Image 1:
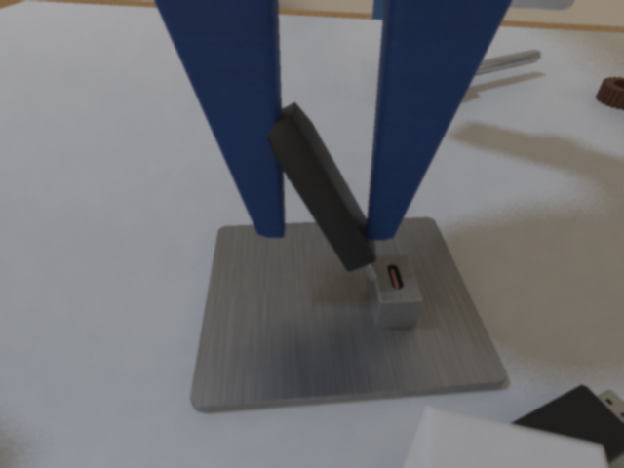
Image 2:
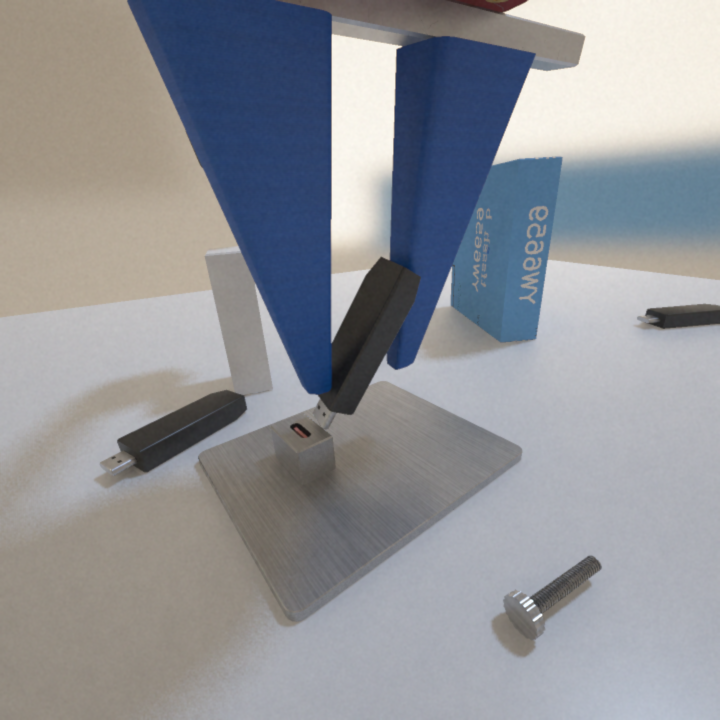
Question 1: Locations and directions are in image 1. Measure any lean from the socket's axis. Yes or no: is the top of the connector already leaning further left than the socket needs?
yes
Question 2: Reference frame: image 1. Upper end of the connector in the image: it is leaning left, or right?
left
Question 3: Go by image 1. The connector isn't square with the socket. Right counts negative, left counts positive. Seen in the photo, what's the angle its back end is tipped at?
31°
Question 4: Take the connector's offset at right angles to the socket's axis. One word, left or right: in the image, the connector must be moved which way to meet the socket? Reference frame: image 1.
right
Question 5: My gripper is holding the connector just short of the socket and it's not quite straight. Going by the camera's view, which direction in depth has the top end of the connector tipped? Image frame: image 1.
Away from the camera
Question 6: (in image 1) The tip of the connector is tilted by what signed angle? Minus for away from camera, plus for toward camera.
+3°
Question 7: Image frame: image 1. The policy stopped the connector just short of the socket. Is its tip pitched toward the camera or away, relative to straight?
Its tip is pitched toward the camera.
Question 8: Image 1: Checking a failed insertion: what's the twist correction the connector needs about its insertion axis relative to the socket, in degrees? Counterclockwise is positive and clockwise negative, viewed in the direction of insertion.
6°
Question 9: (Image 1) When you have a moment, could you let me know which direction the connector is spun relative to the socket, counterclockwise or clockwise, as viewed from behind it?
Clockwise
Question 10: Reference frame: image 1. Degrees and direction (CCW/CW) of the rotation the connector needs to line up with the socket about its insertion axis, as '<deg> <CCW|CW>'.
6 CCW
